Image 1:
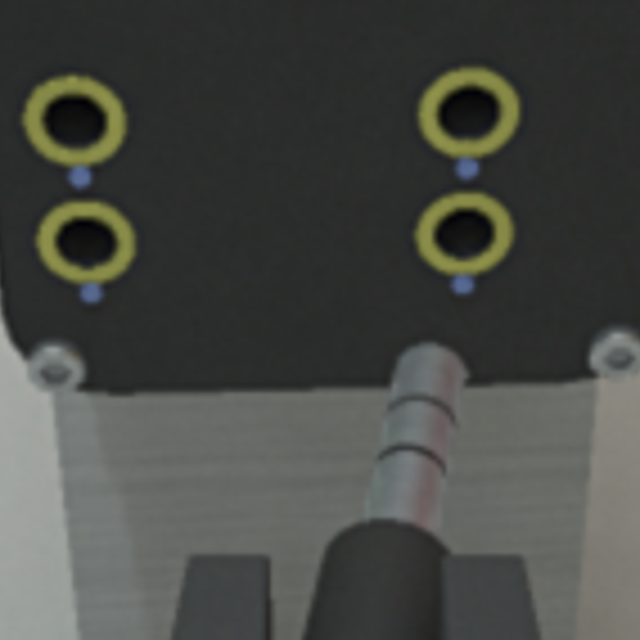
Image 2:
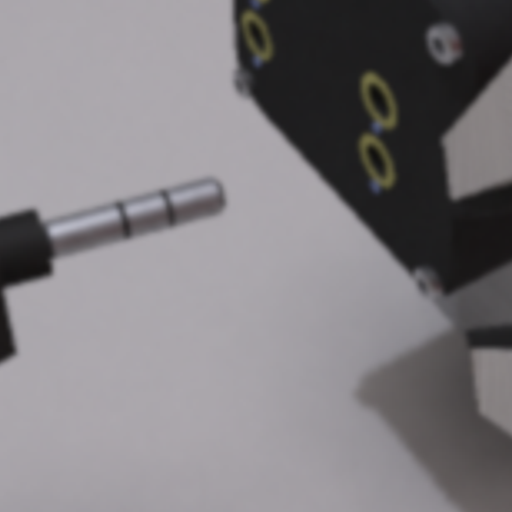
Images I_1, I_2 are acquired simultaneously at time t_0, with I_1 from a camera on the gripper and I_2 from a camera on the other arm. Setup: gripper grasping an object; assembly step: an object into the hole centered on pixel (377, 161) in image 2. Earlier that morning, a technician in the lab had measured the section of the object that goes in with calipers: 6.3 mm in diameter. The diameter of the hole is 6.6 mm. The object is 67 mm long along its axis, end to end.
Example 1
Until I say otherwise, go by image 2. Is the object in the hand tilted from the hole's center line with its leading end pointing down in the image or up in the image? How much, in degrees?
Down, 10 degrees
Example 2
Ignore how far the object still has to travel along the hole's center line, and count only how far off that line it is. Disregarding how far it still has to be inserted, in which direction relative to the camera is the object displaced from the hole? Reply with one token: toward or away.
away
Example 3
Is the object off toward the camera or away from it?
away
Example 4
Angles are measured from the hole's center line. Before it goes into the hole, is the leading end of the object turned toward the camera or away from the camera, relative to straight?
toward
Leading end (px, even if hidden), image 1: (432, 368)
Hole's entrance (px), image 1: (464, 234)
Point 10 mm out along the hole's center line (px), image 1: (472, 288)
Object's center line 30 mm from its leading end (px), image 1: (389, 573)
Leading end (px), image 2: (220, 194)
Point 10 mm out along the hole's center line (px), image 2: (327, 184)
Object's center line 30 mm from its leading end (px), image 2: (43, 241)
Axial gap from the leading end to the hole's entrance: 27.5 mm
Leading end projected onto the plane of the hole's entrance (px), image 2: (359, 129)
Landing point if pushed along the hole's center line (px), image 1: (413, 209)
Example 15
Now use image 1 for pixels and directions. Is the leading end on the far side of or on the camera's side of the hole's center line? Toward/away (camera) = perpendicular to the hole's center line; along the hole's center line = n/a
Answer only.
Camera's side
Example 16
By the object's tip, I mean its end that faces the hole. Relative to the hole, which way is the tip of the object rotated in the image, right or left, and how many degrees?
Right, 10 degrees
